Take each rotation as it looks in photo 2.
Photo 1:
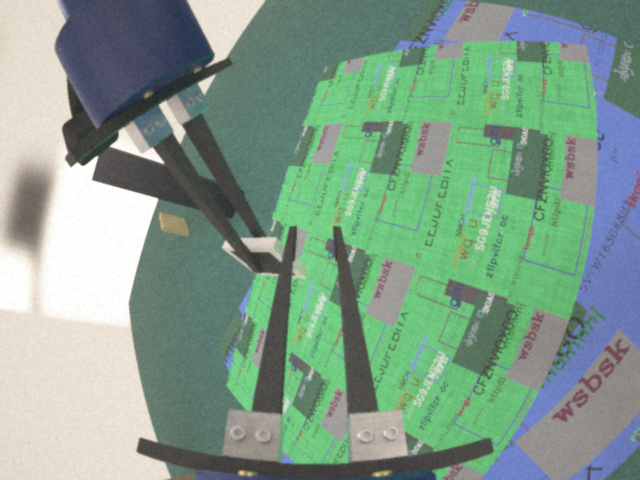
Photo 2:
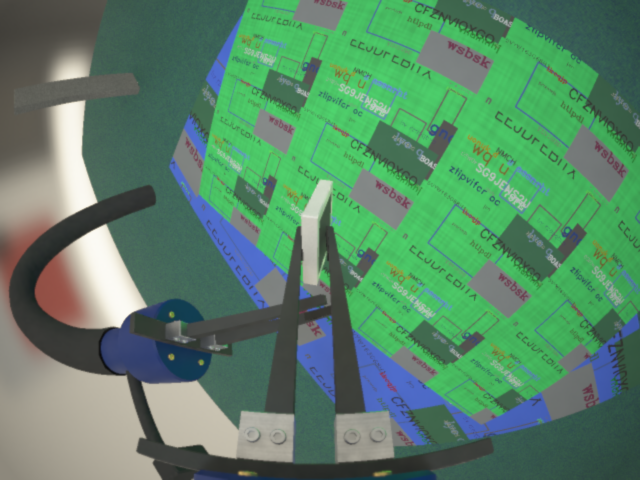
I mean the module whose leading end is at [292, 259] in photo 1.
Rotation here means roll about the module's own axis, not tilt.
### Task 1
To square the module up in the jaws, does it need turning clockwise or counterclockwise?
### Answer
counterclockwise
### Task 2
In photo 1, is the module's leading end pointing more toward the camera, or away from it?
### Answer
toward
